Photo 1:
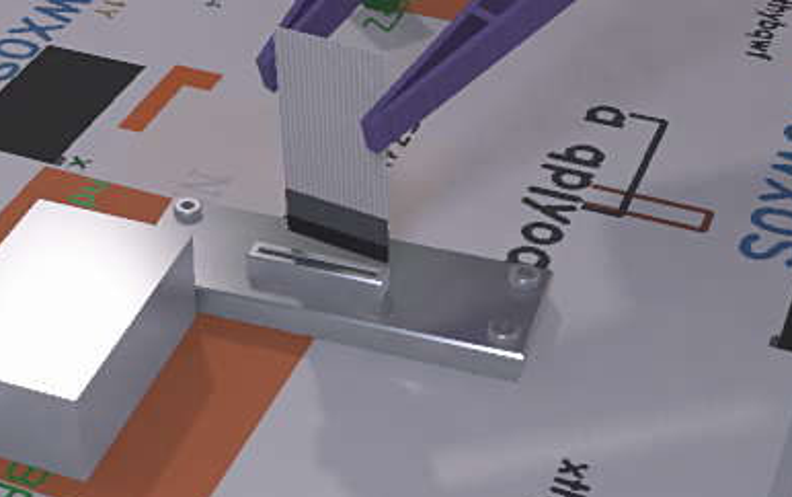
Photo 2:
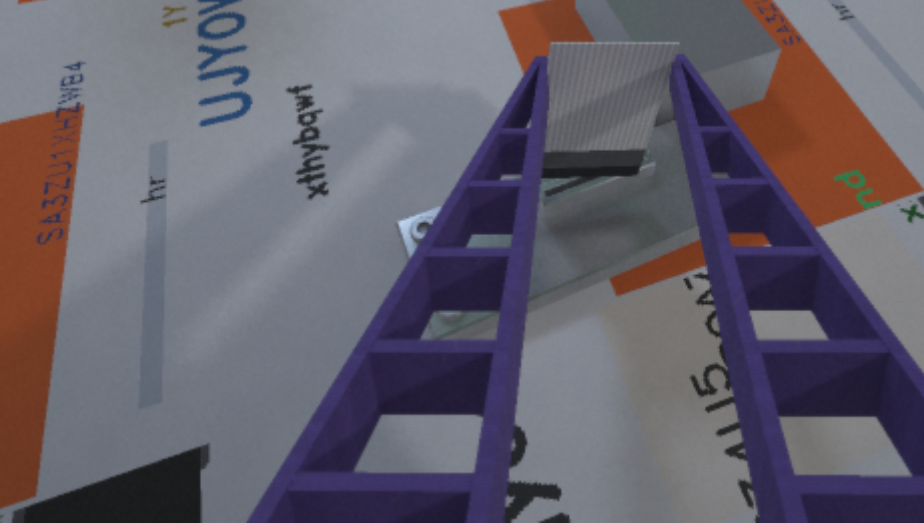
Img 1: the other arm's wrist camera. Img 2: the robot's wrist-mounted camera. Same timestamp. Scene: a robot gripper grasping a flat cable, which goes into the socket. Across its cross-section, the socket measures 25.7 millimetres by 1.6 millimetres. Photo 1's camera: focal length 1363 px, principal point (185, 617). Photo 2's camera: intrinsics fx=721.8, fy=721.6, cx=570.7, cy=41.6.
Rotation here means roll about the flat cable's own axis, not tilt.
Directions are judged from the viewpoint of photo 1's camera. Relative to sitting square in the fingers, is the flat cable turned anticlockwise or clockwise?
Anticlockwise
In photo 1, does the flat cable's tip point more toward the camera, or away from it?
Away
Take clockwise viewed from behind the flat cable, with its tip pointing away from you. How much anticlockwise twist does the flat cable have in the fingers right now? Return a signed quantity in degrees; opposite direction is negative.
8
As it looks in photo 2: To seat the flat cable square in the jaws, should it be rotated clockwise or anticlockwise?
Clockwise
